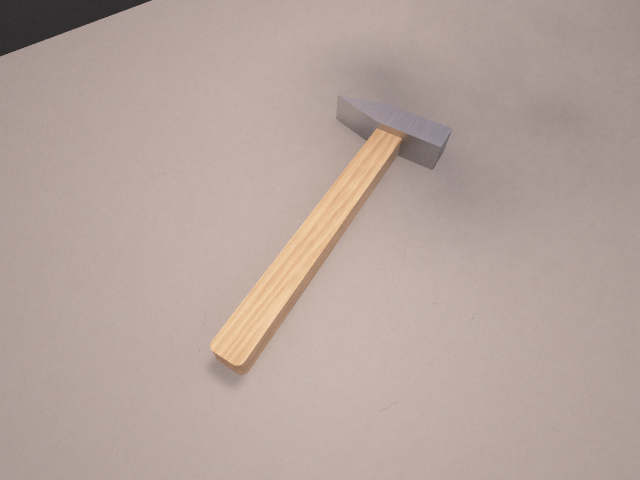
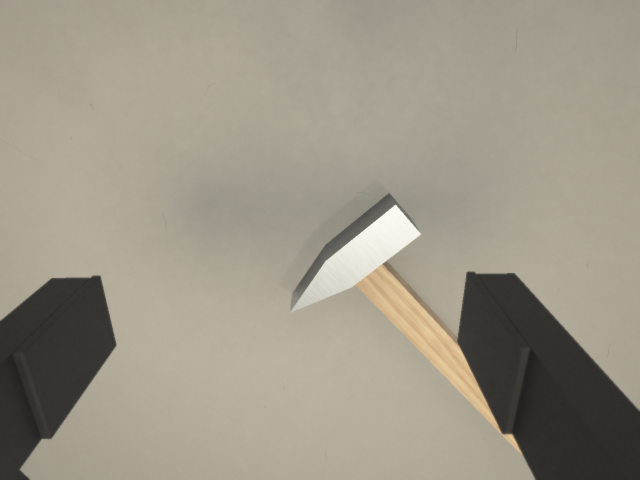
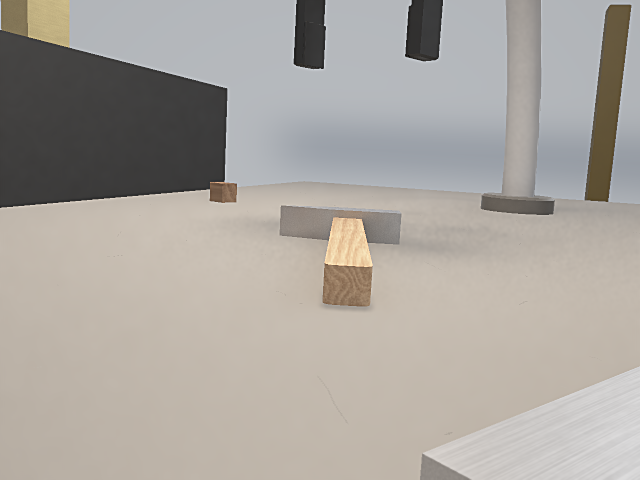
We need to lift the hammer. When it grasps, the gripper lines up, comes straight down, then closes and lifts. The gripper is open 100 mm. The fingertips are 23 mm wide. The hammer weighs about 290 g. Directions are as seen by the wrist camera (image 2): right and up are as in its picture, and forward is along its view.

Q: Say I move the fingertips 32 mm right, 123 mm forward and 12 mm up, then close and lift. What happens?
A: It's held firmly, and lifts cleanly.

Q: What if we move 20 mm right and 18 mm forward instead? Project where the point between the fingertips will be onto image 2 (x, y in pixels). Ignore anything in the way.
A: (350, 300)

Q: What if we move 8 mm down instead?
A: (285, 339)
